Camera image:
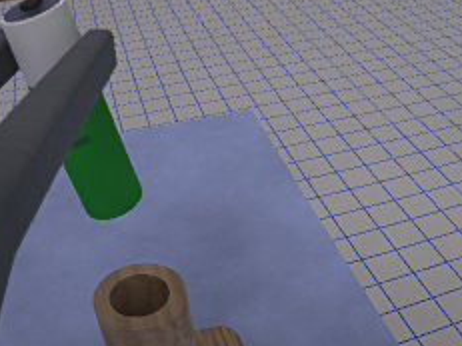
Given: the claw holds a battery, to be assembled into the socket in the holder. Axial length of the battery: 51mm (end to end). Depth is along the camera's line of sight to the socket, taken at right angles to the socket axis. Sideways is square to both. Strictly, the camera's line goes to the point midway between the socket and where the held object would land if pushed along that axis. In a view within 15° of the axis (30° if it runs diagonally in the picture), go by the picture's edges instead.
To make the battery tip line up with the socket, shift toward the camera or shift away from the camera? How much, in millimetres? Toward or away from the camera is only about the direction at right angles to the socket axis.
toward, 4 mm

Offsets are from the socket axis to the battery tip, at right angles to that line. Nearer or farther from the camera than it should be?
farther

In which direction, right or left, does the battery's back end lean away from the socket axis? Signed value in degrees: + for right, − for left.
-11.3

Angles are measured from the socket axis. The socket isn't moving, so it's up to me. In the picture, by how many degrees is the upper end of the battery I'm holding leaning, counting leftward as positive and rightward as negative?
11.3°
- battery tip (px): (114, 200)
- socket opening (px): (139, 295)
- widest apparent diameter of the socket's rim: 61 px
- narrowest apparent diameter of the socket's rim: 42 px
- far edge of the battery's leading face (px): (111, 183)
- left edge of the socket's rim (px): (109, 301)
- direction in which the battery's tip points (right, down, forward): [0.19, 0.85, 0.50]
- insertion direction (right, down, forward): [0.00, 0.89, 0.45]
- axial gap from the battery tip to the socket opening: 27 mm
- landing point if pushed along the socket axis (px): (132, 284)
